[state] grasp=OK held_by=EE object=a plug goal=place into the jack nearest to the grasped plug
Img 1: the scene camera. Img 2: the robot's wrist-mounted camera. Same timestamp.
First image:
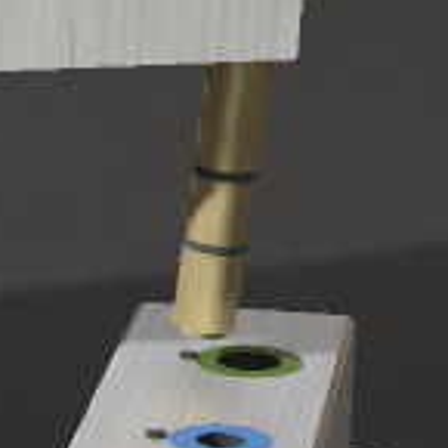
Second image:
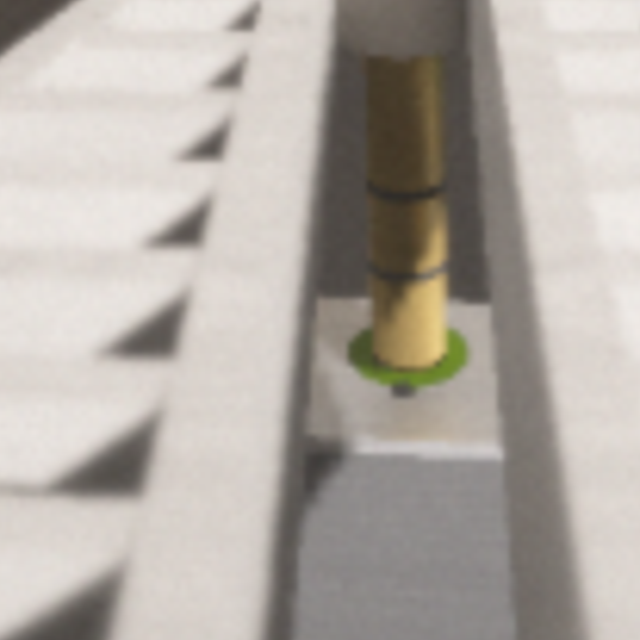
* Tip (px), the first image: (202,333)
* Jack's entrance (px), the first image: (248,361)
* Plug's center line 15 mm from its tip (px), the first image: (222,189)
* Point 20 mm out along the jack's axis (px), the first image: (256,168)
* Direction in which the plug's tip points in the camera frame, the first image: [-0.12, 0.96, 0.24]
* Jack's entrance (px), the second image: (408,352)
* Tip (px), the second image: (409,358)
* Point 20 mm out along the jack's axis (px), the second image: (408,160)
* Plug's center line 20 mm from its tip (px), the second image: (405,148)
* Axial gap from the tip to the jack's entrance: 3 mm
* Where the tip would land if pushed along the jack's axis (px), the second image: (409,383)
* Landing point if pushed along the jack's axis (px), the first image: (201,359)

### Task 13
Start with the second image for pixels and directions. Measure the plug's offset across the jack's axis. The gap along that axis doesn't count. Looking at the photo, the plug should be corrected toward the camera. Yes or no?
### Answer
No

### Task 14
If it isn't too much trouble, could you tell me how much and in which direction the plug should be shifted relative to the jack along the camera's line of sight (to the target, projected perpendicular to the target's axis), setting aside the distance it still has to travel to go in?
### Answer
5 mm away from the camera

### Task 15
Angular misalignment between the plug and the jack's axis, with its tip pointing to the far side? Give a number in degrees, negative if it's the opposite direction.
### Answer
-5

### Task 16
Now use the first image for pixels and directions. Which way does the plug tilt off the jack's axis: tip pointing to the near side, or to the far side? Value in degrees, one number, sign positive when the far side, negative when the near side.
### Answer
-1

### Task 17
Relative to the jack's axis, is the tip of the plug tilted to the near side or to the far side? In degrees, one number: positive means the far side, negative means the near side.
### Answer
-1
